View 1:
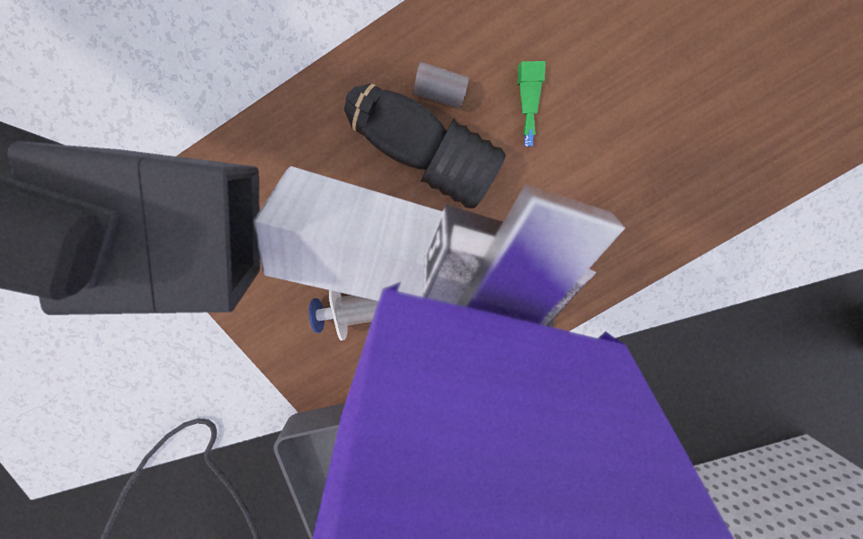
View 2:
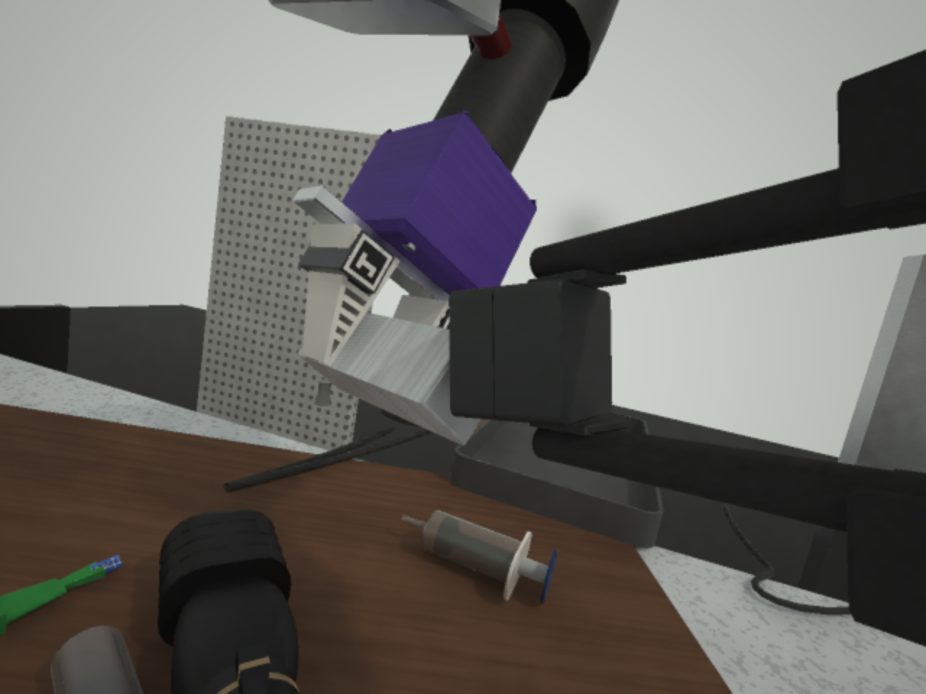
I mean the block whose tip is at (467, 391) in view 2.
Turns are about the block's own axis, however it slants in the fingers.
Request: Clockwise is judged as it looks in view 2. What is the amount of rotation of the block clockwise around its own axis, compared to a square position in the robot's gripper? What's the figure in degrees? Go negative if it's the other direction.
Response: 11
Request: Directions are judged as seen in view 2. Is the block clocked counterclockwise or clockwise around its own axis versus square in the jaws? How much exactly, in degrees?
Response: clockwise, 11°
